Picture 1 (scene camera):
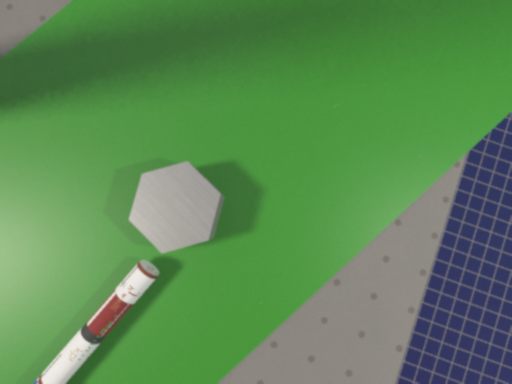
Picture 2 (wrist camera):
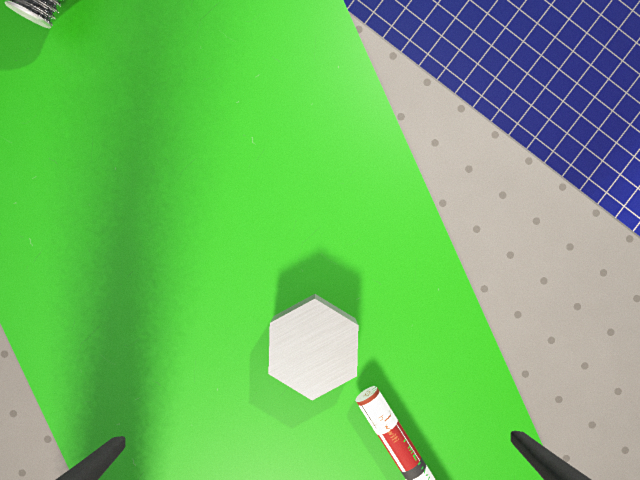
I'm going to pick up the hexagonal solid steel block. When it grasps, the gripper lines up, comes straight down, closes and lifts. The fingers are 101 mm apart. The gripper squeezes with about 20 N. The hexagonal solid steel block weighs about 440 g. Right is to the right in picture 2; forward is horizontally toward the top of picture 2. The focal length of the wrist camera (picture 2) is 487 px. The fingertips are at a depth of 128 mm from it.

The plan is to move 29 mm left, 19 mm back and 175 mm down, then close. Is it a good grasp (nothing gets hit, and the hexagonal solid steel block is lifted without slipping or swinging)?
No.

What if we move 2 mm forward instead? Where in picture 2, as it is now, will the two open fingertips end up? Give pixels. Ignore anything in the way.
(126, 434) and (511, 428)

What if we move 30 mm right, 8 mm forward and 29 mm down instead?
(255, 377) and (569, 373)

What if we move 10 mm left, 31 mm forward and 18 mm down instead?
(114, 313) and (452, 309)
